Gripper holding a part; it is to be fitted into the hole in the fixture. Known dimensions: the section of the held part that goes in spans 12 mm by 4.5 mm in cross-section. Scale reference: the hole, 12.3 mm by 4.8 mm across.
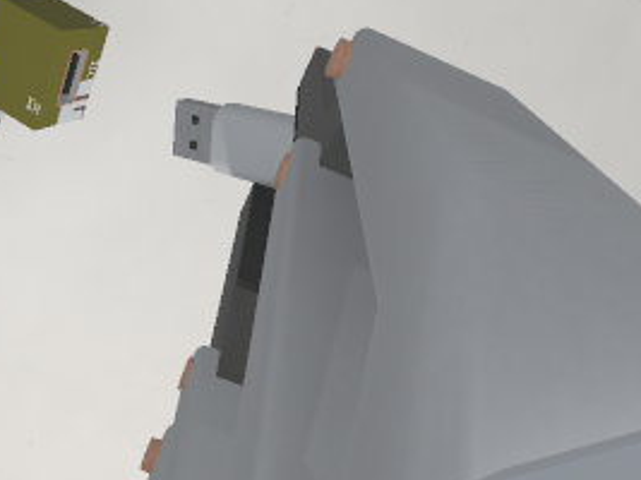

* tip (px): (180, 126)
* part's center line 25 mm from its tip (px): (277, 149)
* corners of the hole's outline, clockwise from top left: (72, 53), (87, 51), (72, 101), (57, 104)
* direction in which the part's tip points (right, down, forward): [-0.85, -0.21, 0.49]
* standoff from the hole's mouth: 26.7 mm
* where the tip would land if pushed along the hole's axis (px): (83, 71)
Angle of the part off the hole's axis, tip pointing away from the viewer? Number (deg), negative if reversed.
18
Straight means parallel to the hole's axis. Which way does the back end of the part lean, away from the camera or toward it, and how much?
Toward the camera, 18 degrees.
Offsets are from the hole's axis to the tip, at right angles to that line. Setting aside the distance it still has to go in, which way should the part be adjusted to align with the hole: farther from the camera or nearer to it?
Nearer
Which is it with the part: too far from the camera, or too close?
Too far from the camera, 2.3 mm.
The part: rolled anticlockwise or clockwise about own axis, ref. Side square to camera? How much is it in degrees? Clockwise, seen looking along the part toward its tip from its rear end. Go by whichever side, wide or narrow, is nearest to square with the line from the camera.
anticlockwise, 14°
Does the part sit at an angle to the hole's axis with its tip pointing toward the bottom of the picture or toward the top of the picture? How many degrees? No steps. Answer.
down, 12°
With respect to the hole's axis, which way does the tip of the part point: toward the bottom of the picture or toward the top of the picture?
down
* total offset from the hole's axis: 3.4 mm
